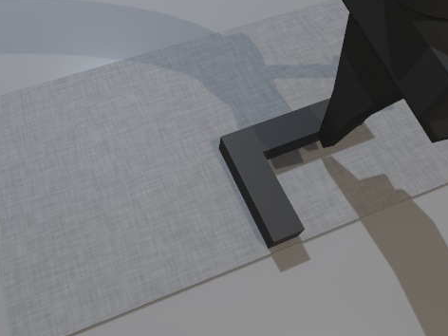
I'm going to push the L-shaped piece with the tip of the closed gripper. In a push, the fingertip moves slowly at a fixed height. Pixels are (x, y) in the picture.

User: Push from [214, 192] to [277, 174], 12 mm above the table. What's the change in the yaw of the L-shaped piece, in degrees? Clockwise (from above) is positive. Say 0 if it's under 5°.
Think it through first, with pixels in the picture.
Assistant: In the picture, it goes mostly right.
The center of mass is at [284, 152].
The push's line passes below the center of mass.
Pushing right, below the center of mass, turns it counterclockwise.
Answer: -7
